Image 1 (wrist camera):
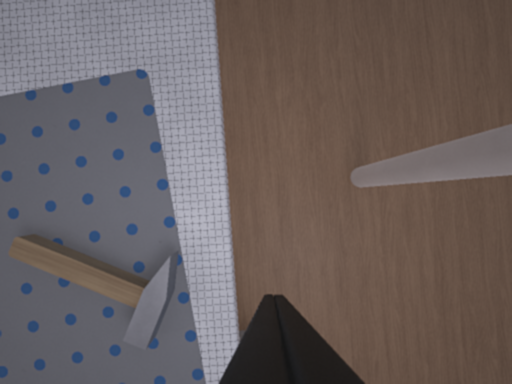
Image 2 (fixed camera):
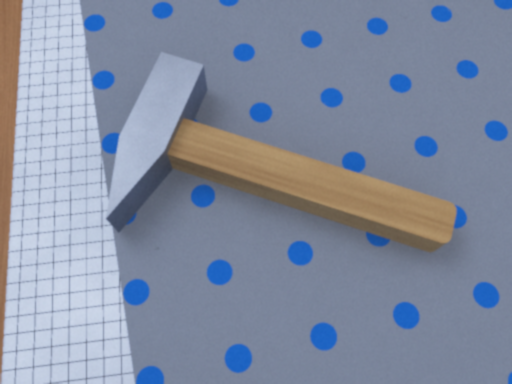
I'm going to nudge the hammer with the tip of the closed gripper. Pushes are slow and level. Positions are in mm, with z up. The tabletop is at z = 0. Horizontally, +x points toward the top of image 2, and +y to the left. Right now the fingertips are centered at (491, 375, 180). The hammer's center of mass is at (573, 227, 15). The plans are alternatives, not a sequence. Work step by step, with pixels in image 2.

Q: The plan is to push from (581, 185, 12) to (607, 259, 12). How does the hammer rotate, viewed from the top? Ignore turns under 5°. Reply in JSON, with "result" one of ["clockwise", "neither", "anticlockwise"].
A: Center of mass: (171, 134)
Path: (236, 125) to (129, 92)
Looking along the push, its line passes 21 mm right of the center of mass.
Pushing on the right turns it counterclockwise.
Answer: {"result": "anticlockwise"}

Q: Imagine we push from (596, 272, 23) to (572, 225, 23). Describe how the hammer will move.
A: Center of mass: (171, 134)
Path: (103, 96) to (172, 129)
The line of the push goes through the center of mass.
That leaves almost no lever to turn it.
Answer: It slides along with almost no turn.
